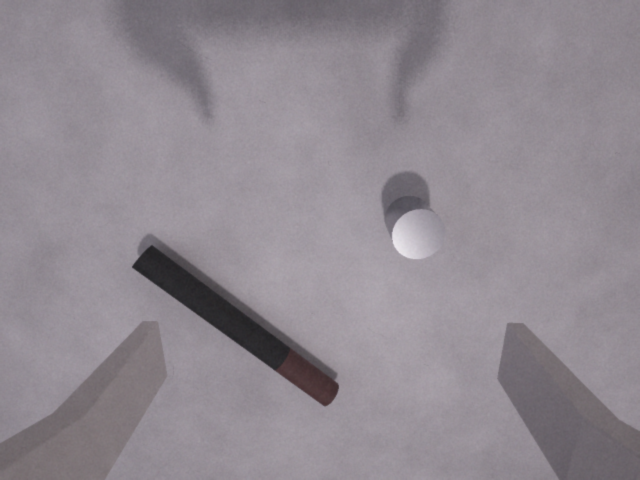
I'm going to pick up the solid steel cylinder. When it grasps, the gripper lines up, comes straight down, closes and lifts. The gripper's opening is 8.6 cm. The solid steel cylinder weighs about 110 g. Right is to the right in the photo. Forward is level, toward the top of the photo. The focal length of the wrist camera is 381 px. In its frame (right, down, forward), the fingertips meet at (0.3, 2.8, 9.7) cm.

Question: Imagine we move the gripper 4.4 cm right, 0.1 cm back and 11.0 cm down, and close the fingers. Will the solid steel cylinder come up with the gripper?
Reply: Yes.

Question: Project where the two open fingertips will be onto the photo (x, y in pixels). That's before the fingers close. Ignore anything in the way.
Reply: (332, 226) and (498, 226)

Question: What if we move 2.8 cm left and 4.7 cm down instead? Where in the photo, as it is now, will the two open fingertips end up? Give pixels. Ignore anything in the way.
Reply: (139, 272) and (369, 273)

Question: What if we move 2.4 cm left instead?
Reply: (72, 348) and (407, 350)
